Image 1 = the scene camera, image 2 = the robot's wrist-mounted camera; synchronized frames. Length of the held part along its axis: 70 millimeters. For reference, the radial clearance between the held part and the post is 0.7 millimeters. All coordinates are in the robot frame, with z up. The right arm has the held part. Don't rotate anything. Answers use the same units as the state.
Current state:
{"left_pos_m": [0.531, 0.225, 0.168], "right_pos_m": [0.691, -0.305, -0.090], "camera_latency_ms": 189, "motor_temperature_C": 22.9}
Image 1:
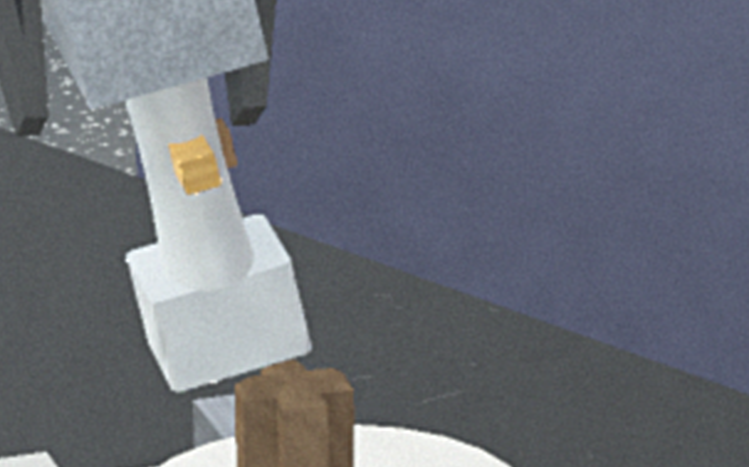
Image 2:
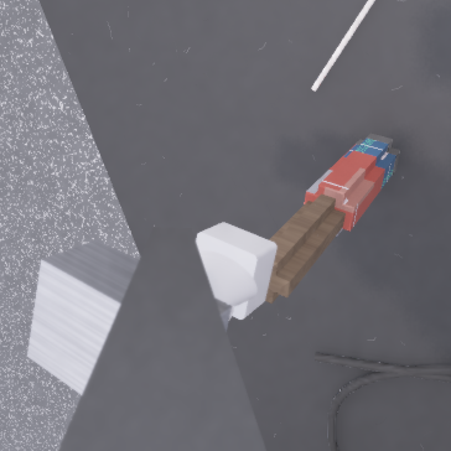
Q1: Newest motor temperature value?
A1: 22.9 C
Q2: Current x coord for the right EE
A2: 0.691
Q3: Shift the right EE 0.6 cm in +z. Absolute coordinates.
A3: [0.691, -0.305, -0.084]
